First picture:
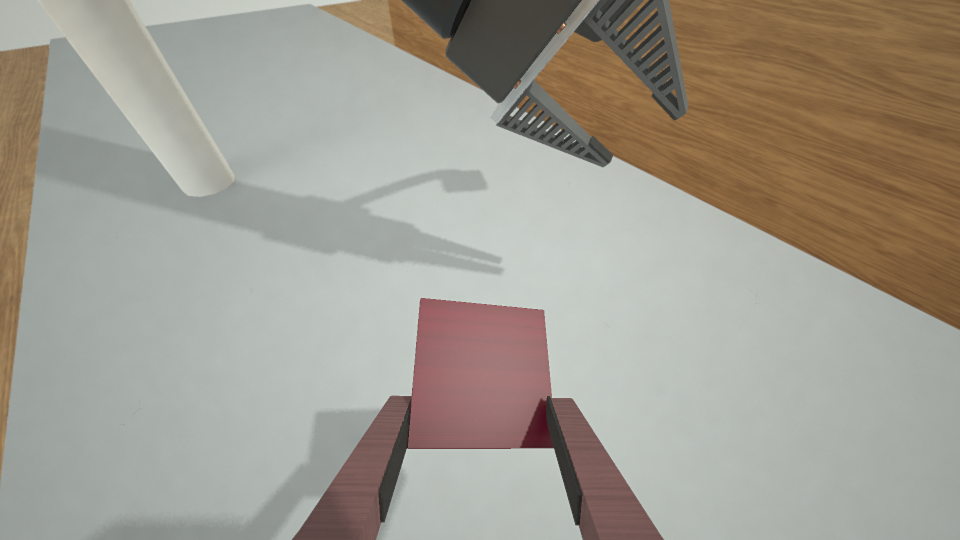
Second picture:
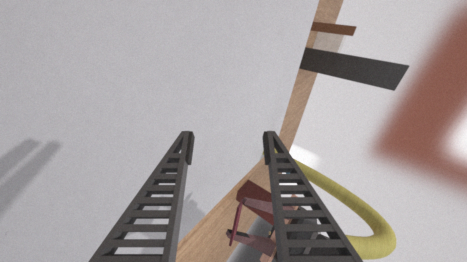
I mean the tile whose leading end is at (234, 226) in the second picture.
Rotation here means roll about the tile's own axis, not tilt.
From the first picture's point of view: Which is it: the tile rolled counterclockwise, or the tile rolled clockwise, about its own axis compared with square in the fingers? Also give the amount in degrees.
Clockwise, 15°

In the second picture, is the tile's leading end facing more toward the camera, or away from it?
Toward

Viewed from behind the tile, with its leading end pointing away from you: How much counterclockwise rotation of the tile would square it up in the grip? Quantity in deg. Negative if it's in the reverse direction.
15
